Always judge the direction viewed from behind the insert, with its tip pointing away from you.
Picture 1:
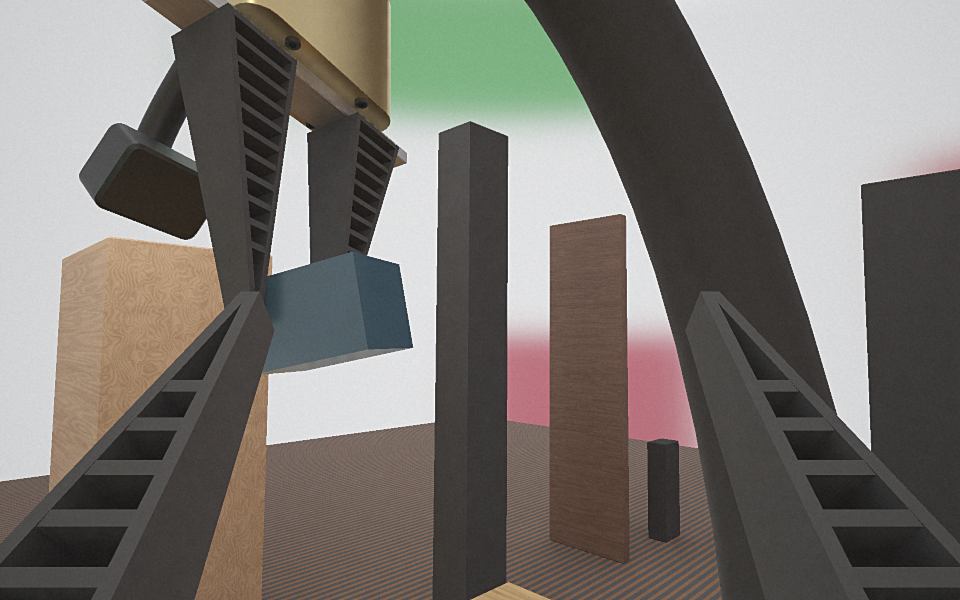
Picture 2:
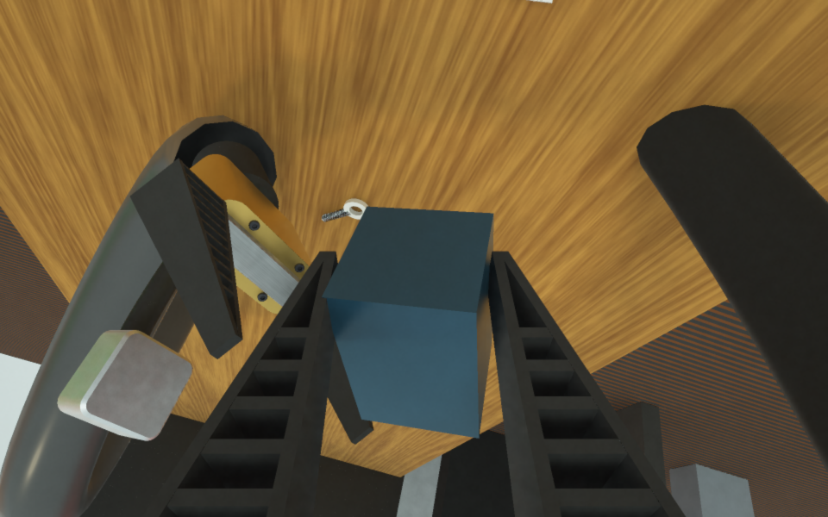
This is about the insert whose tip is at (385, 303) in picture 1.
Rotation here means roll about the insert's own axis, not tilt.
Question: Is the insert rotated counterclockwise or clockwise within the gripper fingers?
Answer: clockwise
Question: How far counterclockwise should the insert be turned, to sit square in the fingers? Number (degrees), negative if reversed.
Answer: 13
